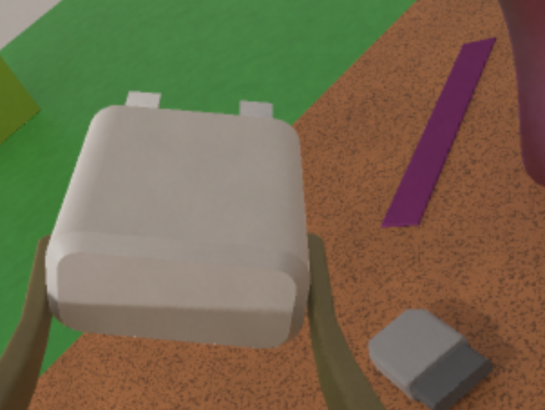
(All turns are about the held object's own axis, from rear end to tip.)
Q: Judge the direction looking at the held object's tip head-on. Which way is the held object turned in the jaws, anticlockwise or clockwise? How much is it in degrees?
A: 4 deg anticlockwise
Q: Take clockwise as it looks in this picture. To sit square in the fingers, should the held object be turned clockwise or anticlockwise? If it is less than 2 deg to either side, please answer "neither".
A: Anticlockwise
